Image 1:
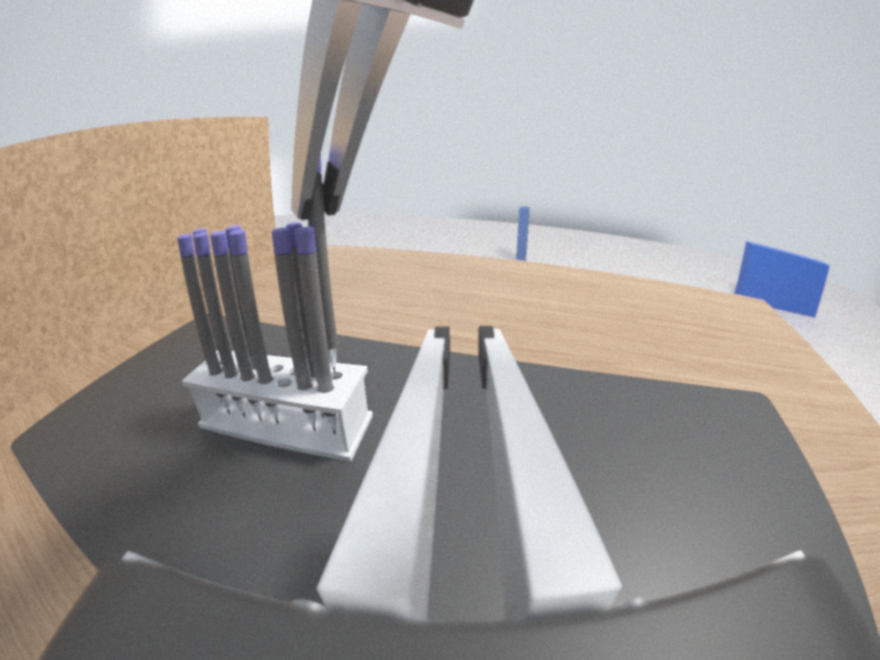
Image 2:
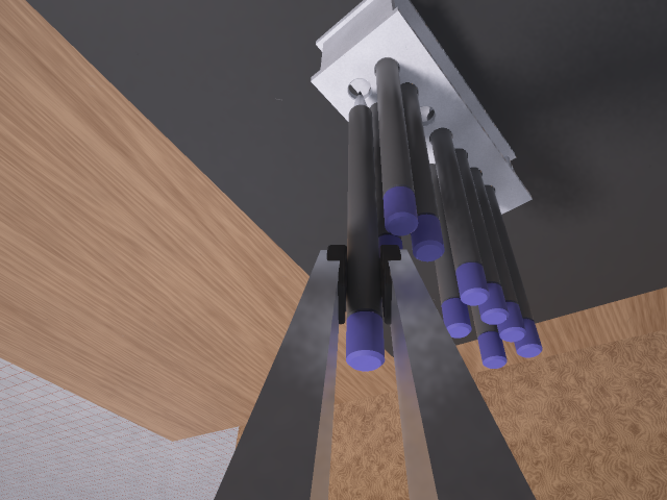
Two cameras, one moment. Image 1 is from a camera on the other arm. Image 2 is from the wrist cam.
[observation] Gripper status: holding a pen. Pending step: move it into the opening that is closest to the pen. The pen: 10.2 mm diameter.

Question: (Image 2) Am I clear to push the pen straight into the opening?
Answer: Yes. It's lined up and straight, so push it straight in.

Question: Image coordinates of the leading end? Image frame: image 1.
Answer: (334, 372)

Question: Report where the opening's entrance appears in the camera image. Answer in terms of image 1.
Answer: (334, 375)

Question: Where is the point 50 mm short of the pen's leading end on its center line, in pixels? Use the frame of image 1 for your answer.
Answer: (324, 301)

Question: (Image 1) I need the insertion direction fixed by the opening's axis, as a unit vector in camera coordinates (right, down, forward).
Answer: [0.00, 0.90, 0.44]

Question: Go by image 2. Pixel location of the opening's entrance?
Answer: (359, 89)

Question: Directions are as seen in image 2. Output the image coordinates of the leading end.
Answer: (359, 92)

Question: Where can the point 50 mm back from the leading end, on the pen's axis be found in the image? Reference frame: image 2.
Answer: (361, 157)

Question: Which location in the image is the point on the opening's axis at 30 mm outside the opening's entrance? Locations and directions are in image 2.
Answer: (360, 125)

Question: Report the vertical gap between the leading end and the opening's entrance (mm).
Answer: 2.5 mm

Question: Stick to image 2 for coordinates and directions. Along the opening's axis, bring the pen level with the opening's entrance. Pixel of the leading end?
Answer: (359, 89)

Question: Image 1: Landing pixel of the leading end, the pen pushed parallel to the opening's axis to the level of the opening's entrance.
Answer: (335, 375)
